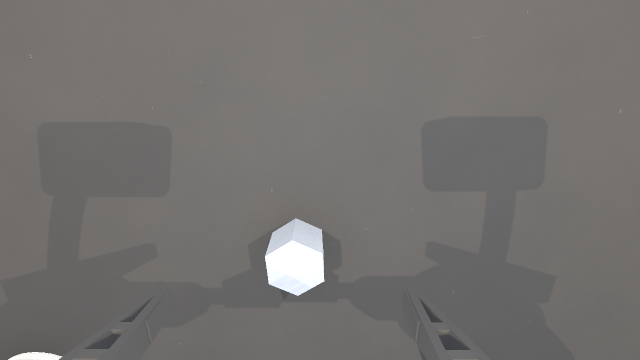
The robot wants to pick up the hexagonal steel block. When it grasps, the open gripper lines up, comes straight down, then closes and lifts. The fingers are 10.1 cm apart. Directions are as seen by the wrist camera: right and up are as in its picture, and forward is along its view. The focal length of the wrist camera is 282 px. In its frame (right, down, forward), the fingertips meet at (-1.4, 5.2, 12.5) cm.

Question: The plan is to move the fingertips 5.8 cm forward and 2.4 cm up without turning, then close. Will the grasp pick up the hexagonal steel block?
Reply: No

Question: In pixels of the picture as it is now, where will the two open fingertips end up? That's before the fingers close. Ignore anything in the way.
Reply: (219, 222) and (375, 223)

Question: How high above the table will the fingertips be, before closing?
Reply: 1.8 cm

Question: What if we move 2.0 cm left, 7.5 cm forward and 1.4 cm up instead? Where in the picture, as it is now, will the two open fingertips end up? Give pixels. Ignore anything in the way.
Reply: (200, 233) and (343, 233)
